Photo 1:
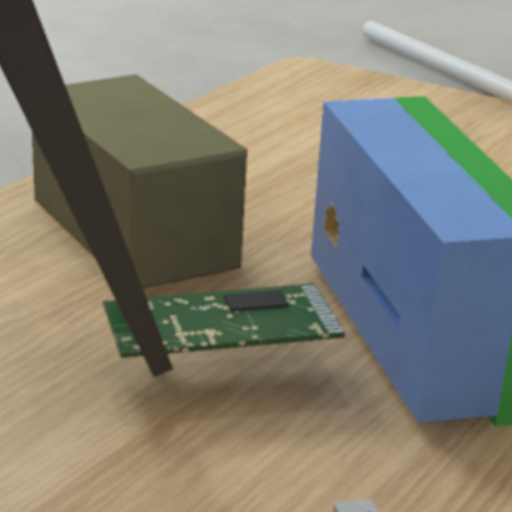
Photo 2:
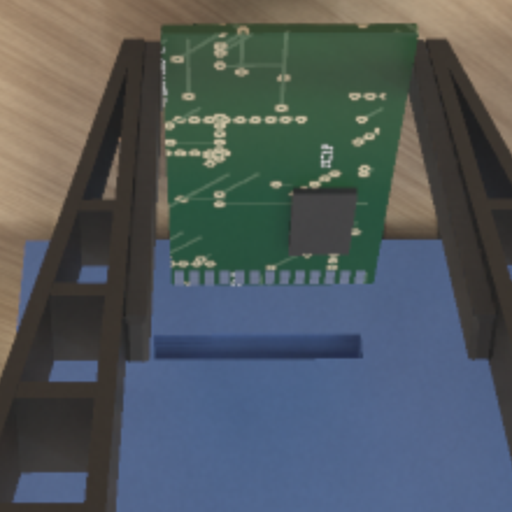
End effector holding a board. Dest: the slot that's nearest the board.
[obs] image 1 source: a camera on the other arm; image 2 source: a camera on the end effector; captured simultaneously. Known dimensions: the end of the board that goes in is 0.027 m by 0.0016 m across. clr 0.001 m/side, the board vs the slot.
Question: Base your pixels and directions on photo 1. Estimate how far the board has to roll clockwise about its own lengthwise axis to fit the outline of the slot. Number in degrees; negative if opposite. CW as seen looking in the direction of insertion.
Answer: 0
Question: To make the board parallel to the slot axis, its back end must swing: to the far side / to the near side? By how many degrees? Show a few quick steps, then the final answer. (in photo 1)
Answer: If it were straight, the board would be seen about 73° from end-on
It's seen about 73° from end-on
Its back end leans 73 - 73 = 0°
So: 0°
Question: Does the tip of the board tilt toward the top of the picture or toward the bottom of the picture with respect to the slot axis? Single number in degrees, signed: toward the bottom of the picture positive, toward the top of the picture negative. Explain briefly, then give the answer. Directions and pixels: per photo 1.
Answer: Tip at (329, 309)
50 mm back along its center line: (131, 326)
If it were straight, that would be at (131, 324)
The difference has a component of 2.1 px toward the bottom of the picture
At about 4.11 px/mm, that's 2.1 / 4.11 = 0.5 mm
Its back end leans asin(0.5 / 50) = 1° that way, so its tip points toward the top of the picture
So: -1
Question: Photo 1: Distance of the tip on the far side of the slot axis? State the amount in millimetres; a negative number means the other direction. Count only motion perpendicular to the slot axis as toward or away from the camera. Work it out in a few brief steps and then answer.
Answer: Photo 1: tip at (329, 309), slot at (380, 295)
Photo 2: tip at (272, 280), slot at (257, 346)
Let g be the gap along the axis, d the offset away from photo 1's camera, and s the offset downward in photo 1
s ≈ 2.5 mm
In photo 1 it looks 12.6 mm out along the axis: 0.95 g + 0.32 d = 12.6
In photo 2 it looks 1.4 mm across the axis (right is positive): 0.84 d - 0.54 s = 1.4
Solving: g = 12.2 mm, d = 3.3 mm
So: 3.3
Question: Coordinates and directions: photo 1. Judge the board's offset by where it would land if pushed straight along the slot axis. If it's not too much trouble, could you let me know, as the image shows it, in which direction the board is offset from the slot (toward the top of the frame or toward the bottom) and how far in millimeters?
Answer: Toward the bottom of the frame, 2.5 mm
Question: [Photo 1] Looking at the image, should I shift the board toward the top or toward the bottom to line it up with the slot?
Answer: Shift it toward the top of the image.
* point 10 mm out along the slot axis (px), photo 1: (341, 298)
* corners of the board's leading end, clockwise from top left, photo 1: (314, 283), (345, 332), (345, 338), (314, 288)
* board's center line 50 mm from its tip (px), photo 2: (287, 57)
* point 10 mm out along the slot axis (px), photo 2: (259, 314)
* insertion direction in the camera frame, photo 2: [-0.01, 0.68, 0.73]
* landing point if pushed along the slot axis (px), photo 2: (269, 320)
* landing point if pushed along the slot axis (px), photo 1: (376, 306)
